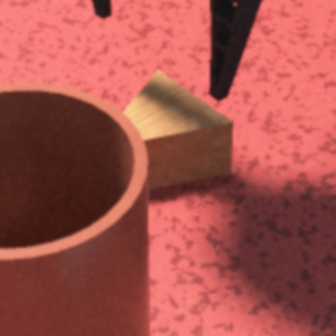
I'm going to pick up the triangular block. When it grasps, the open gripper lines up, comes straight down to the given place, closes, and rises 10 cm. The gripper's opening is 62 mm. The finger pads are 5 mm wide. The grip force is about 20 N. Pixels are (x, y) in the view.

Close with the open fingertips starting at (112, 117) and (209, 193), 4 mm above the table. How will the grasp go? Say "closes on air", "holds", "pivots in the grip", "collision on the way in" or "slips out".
holds
